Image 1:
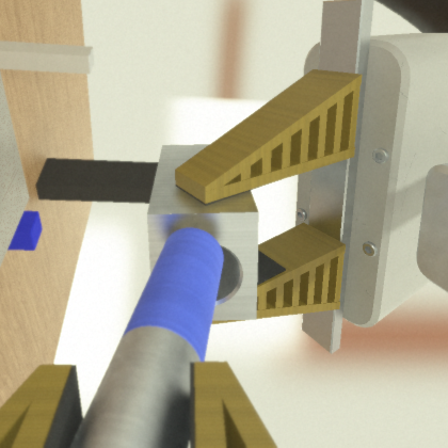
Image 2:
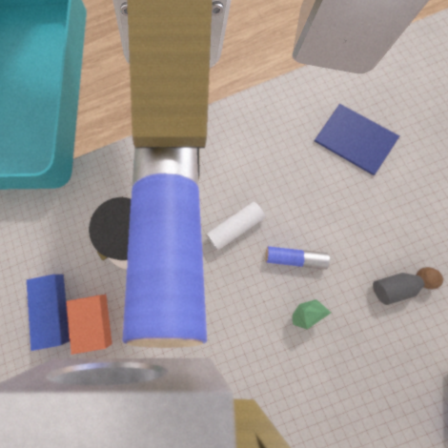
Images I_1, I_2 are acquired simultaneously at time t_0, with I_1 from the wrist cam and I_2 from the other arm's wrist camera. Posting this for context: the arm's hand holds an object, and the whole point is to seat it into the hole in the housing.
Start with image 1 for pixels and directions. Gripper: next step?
Swing the object's back end 11.5 degrees right, pivoting on its tip. Shift the object 3 mm right and 9 mm farther from the camera. Then guide it straight in.
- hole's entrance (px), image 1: [206, 275]
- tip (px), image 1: [193, 254]
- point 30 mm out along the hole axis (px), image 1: [213, 388]
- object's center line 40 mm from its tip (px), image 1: [137, 427]
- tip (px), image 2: [164, 344]
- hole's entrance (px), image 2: [108, 371]
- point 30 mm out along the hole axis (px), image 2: [116, 191]
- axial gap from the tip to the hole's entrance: 4 mm
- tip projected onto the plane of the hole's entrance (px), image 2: [165, 368]
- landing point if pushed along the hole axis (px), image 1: [193, 245]
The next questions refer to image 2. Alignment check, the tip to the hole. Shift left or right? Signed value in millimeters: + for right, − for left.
-9
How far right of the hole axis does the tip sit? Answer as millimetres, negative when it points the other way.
9
